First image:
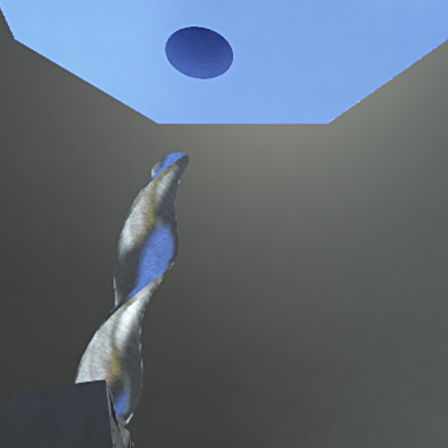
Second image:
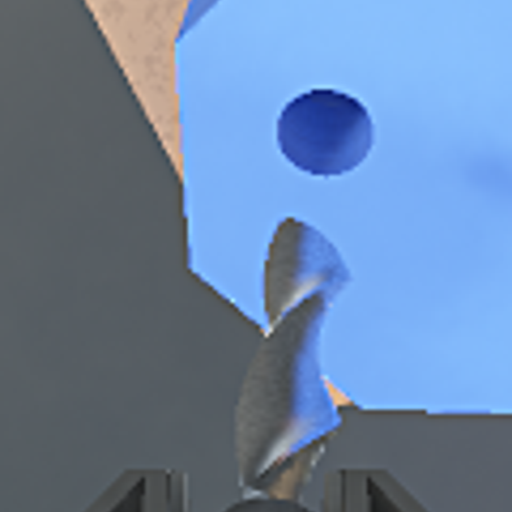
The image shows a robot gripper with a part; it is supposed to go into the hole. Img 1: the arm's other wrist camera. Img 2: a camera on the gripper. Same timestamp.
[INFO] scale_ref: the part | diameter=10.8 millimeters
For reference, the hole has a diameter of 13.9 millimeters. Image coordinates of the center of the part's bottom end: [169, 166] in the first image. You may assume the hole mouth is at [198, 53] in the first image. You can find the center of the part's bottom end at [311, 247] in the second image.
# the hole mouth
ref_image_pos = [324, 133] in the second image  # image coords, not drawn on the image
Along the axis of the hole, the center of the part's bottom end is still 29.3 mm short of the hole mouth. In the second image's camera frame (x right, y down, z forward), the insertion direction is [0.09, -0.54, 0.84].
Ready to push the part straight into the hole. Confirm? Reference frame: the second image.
Yes. It's lined up and straight, so guide it straight in.
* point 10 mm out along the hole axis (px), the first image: [188, 89]
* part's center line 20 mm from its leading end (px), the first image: [144, 257]
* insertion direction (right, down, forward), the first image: [0.28, -0.84, 0.47]
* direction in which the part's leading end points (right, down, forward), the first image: [0.27, -0.85, 0.46]
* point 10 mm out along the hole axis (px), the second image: [321, 167]
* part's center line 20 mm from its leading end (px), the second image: [298, 341]
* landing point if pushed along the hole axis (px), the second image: [323, 137]
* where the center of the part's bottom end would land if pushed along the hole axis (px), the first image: [202, 54]

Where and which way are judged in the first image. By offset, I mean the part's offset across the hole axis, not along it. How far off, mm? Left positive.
-1 mm

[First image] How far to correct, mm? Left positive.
1 mm
